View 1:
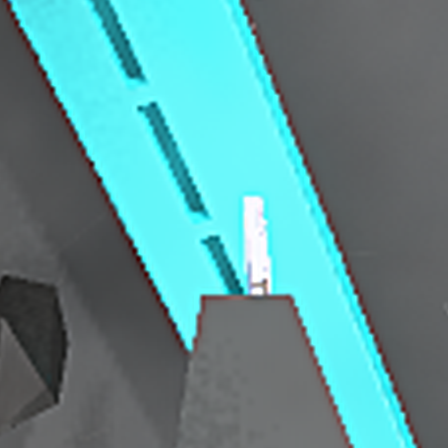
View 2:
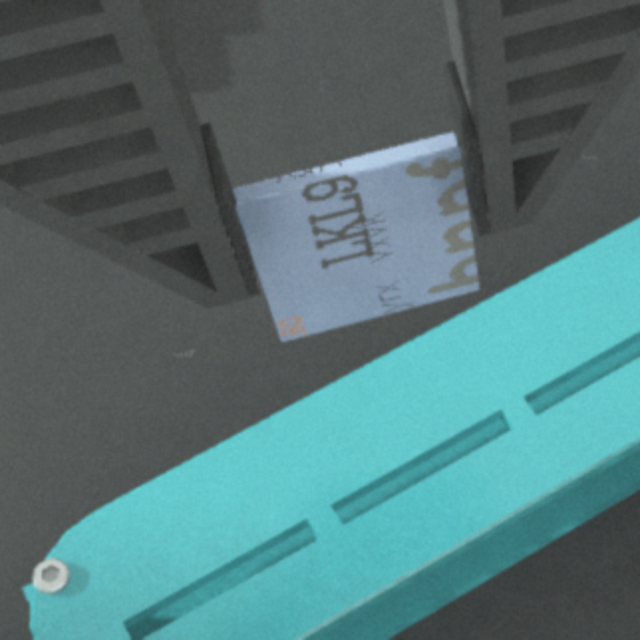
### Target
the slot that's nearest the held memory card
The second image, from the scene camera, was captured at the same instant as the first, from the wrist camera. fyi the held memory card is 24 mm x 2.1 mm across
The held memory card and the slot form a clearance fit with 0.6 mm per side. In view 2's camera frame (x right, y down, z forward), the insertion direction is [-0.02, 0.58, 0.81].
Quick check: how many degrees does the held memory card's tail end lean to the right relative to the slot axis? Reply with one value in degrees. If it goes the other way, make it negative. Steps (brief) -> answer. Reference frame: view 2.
Leading end at (379, 309)
30 mm back along its center line: (348, 177)
If it were straight, that would be at (368, 160)
The difference has a component of 21.2 px to the left
At about 9.54 px/mm, that's 21.2 / 9.54 = 2.2 mm
Its tail end leans asin(2.2 / 30) = 4° that way, so its leading end points to the right
Final answer: -4
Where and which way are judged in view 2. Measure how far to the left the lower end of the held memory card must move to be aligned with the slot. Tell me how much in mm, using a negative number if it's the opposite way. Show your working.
Leading end at (379, 309), slot at (423, 466)
Gap along the axis ≈ 23.8 mm
Pushed straight in, it lands at (386, 405)
Its miss has a component of 34.3 px to the left
Scale that way ≈ 7.91 px/mm
Offset = 34.3 / 7.91 = 4.3 mm
Final answer: -4.3
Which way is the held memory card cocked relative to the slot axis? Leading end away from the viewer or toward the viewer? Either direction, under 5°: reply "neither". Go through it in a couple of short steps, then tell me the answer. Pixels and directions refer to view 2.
If it were straight, the held memory card would be seen about 31° from end-on
It's seen about 28° from end-on
Its tail end leans 31 - 28 = 3° toward the viewer, so its leading end points away from the viewer
Final answer: neither
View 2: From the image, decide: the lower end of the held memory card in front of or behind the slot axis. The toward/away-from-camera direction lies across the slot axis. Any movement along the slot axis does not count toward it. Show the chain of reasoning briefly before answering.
View 2: leading end at (379, 309), slot at (423, 466)
View 1: leading end at (254, 270), slot at (175, 165)
Let g be the gap along the axis, d the offset away from view 2's camera, and s the offset to the right in view 2
s ≈ -4.3 mm
In view 2 it looks 18.6 mm out along the axis: 0.45 g + 0.89 d + 0.02 s = 18.6
In view 1 it looks 14.0 mm out along the axis: 0.67 g + 0.15 d + 0.73 s = 14.0
Solving: g = 23.5 mm, d = 9.1 mm
Final answer: behind
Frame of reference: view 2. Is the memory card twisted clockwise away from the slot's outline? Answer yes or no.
Yes
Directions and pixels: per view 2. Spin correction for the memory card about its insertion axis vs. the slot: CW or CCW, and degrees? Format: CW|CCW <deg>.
CCW 18
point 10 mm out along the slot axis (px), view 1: (178, 213)
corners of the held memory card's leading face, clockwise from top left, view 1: (245, 196), (261, 195), (263, 340), (247, 340)
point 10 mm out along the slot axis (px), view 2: (422, 428)
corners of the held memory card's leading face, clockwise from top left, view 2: (278, 327), (475, 275), (479, 290), (281, 343)
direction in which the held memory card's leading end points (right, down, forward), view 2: [0.05, 0.52, 0.85]
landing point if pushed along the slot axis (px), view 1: (237, 147)
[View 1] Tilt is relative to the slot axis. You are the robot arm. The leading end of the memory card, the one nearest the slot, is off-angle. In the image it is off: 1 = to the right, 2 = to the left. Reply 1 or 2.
1
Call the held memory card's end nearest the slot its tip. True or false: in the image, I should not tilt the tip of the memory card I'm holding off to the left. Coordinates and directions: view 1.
False
